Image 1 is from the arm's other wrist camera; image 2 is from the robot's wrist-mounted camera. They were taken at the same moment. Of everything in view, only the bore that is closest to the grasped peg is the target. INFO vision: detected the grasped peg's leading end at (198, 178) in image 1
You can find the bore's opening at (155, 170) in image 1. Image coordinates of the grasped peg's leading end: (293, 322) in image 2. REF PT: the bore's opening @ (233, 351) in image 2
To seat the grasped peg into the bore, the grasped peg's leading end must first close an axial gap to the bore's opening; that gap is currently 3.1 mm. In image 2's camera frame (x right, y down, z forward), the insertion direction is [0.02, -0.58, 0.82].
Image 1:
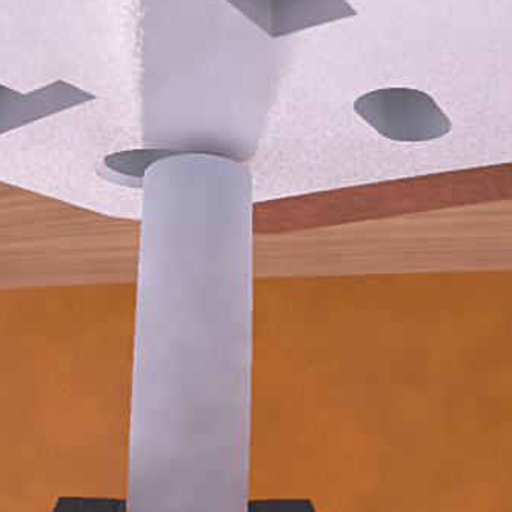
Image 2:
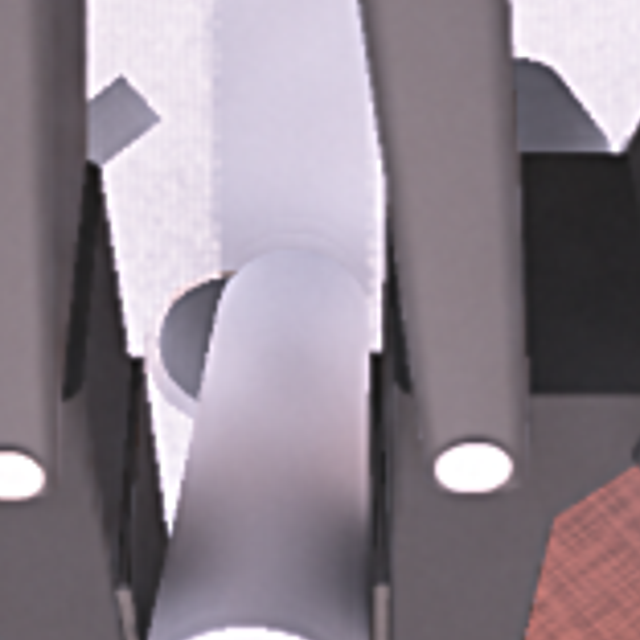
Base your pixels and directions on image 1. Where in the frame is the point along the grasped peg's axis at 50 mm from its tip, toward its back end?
(188, 486)

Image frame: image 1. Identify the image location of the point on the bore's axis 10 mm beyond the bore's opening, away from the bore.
(153, 225)

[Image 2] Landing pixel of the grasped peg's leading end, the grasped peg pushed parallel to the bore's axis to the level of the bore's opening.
(294, 310)

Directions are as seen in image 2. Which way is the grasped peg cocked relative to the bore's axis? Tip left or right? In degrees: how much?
Right, 1 degree

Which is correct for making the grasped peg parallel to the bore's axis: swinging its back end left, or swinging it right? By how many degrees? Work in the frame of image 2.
Right, 1 degree

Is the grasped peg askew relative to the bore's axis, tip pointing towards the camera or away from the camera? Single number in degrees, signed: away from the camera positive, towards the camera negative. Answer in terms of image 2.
6

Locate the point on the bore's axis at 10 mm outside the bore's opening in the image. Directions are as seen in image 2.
(228, 392)

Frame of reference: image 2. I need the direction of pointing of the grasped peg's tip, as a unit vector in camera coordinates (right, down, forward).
[0.04, -0.49, 0.87]

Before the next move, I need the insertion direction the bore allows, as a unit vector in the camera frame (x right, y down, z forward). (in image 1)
[0.02, -0.99, 0.13]

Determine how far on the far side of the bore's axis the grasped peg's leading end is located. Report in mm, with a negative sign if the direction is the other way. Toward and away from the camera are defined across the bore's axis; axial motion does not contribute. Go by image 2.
-6.1

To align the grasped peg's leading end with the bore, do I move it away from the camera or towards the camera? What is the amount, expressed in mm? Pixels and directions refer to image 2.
Away, 6.1 mm

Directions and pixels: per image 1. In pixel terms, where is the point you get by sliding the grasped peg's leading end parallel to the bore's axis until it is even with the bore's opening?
(198, 161)

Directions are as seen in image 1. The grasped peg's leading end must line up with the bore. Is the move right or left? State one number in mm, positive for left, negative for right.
7.4

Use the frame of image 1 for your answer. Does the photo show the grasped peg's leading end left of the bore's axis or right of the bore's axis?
Right

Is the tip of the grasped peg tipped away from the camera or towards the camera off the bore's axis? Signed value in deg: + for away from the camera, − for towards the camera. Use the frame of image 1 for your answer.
6

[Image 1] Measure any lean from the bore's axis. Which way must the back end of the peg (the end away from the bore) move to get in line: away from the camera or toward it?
Away from the camera
